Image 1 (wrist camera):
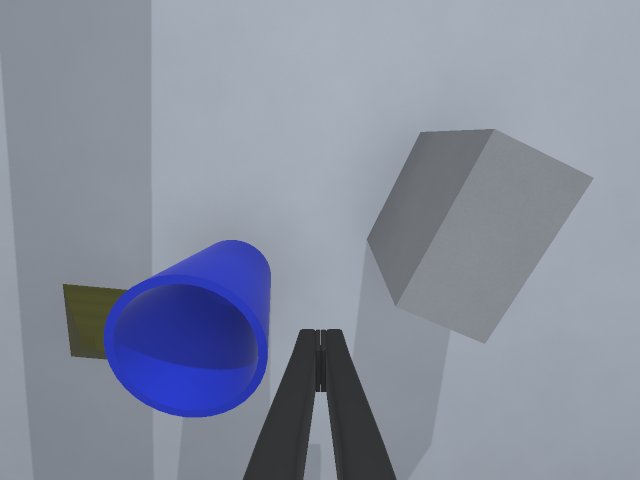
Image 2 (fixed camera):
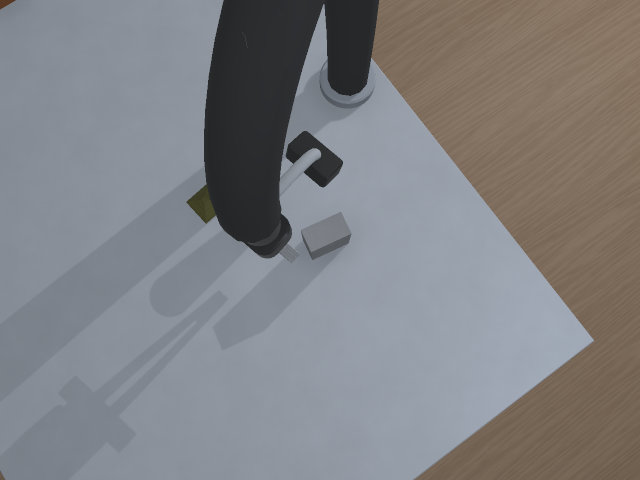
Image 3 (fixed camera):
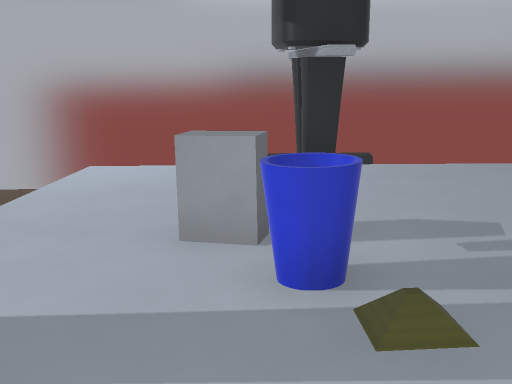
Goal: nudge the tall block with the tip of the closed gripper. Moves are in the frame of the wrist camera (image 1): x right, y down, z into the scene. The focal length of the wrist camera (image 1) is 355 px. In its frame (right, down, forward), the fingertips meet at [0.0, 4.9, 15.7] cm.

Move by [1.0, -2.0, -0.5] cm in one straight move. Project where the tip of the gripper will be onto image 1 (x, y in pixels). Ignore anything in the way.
[343, 308]

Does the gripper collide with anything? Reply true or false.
false

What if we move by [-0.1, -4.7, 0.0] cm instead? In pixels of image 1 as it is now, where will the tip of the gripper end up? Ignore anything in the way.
[318, 243]

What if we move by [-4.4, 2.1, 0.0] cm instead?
[221, 397]

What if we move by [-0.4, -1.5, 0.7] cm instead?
[311, 313]

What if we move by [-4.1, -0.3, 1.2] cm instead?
[234, 336]
